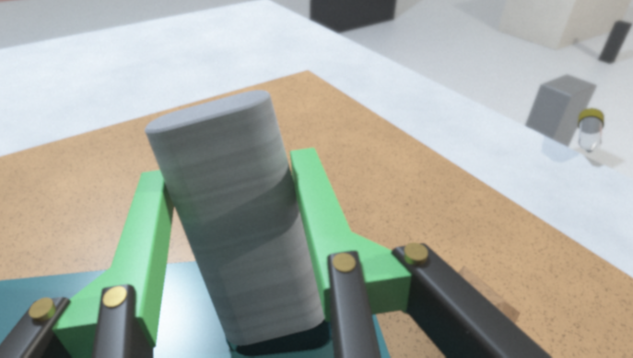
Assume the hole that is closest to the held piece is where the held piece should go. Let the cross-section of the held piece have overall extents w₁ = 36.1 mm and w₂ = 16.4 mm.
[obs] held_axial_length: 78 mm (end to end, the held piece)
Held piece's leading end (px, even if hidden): [276, 319]
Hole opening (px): [279, 328]
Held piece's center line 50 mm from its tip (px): [234, 194]
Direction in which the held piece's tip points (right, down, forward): [0.26, 0.90, 0.35]
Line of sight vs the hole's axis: 30.9 deg
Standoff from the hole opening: 4.6 mm
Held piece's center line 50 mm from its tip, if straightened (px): [272, 214]
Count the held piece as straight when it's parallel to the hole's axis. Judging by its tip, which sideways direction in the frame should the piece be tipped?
Left
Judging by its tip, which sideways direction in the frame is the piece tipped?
Right
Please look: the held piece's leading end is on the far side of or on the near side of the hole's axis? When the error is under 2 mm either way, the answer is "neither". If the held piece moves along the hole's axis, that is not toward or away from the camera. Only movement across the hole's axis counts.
neither
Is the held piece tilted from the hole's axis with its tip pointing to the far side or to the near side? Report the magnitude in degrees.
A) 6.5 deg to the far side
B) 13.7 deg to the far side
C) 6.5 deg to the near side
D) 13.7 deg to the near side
D
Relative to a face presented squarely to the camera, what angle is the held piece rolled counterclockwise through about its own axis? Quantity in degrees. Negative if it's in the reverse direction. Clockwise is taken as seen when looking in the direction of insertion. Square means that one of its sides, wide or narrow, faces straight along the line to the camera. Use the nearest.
-9.0
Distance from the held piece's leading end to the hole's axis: 1.3 mm
